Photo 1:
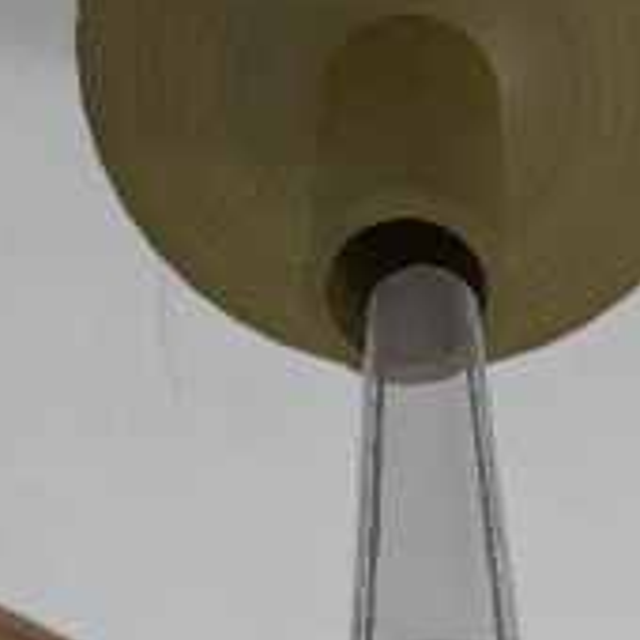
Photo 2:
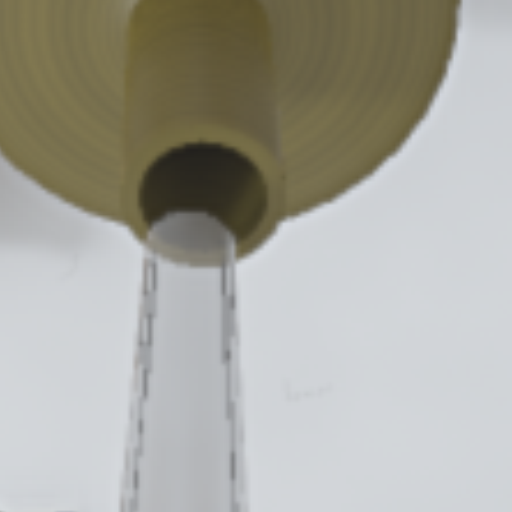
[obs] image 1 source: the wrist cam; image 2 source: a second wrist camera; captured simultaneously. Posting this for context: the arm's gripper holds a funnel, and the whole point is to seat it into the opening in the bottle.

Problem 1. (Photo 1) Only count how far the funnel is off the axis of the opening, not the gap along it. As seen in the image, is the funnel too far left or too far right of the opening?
Too far right
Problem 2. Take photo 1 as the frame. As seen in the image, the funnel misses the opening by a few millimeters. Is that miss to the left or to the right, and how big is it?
To the right, 1 mm
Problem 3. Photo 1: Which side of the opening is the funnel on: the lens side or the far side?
the lens side
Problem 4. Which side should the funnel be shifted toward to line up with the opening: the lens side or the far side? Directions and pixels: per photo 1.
the far side
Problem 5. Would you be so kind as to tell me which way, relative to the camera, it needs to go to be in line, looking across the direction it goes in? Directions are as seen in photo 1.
Away from the camera
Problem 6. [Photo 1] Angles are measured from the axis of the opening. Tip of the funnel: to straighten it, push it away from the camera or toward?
Toward
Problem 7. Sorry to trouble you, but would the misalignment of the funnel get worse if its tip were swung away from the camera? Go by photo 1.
Yes
